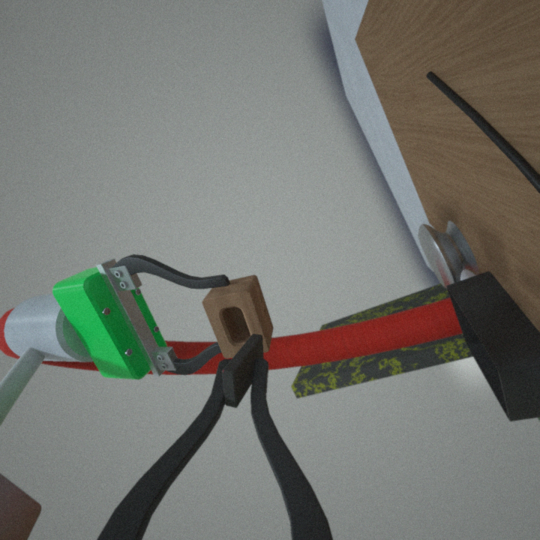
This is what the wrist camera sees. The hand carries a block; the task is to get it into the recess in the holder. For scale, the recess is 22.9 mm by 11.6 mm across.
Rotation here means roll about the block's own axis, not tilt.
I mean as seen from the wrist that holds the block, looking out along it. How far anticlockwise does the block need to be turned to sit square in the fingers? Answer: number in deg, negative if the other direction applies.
1
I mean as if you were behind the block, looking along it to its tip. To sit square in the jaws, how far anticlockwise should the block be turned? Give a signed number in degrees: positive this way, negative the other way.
1
